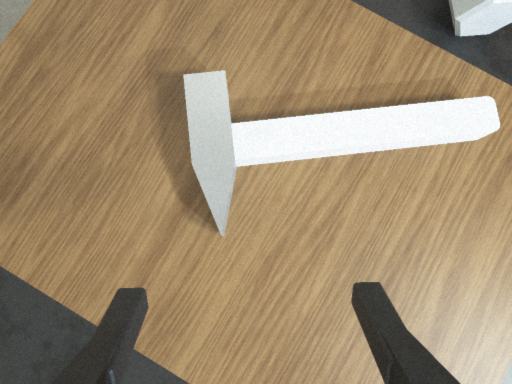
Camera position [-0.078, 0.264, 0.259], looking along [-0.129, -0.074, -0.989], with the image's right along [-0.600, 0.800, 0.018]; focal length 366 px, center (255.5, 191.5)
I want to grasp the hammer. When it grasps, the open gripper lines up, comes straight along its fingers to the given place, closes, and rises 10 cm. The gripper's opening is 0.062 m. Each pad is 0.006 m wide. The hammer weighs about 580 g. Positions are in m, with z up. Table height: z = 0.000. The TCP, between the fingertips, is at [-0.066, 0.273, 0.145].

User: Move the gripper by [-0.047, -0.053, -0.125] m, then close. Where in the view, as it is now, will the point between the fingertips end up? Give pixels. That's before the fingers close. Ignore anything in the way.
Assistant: [228, 164]

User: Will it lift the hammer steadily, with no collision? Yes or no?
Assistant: Yes

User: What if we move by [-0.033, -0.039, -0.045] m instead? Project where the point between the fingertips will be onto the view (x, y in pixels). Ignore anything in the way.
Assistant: [223, 166]

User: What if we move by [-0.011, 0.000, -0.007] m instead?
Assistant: [269, 265]
